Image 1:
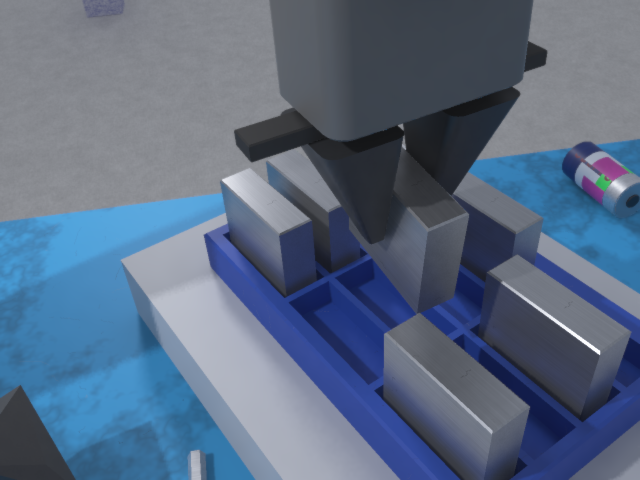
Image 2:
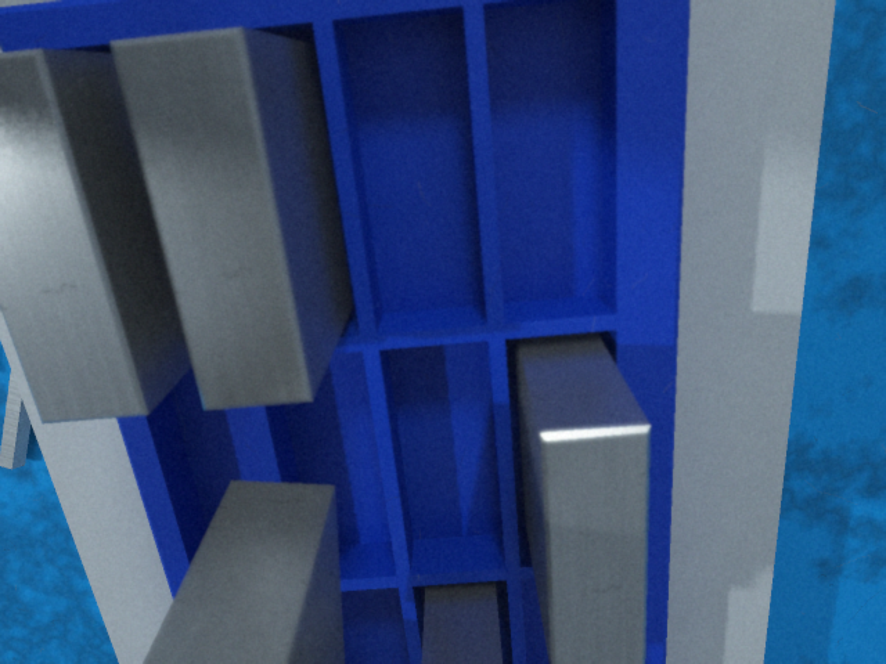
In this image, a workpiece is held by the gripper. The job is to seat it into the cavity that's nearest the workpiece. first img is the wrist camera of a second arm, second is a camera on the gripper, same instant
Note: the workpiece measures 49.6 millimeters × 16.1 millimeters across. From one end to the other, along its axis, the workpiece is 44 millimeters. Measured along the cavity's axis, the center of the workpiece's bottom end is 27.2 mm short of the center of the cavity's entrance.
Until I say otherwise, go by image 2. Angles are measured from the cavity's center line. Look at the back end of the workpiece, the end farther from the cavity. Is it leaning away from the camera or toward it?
Away
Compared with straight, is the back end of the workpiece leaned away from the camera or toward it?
Away from the camera
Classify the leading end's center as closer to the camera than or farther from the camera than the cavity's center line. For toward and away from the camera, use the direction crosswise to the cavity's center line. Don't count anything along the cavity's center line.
Farther
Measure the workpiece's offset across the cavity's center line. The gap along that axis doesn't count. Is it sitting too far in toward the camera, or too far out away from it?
Too far out away from it
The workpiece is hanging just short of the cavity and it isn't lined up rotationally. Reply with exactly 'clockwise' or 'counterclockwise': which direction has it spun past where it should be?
clockwise
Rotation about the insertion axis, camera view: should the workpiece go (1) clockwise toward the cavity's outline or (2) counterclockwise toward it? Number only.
2
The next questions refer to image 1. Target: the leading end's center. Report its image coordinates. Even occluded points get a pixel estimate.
[398, 262]
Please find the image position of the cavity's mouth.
[393, 302]
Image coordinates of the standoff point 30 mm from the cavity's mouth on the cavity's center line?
[394, 248]
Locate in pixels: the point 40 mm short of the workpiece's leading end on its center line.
[405, 185]
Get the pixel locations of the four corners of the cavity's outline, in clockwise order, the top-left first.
[334, 277], [372, 257], [457, 328], [417, 353]
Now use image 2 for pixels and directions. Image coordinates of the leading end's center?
[295, 591]
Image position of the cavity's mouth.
[330, 475]
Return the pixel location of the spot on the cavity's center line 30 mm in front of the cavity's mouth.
[299, 578]
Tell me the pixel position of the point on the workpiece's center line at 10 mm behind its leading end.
[280, 642]
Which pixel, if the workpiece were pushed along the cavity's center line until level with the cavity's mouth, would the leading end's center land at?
[323, 497]
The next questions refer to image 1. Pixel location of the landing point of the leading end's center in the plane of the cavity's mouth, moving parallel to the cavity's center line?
[397, 311]
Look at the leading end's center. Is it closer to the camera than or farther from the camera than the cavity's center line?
Closer
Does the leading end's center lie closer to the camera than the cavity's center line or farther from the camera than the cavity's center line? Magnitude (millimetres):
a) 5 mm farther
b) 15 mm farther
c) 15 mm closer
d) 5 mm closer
d
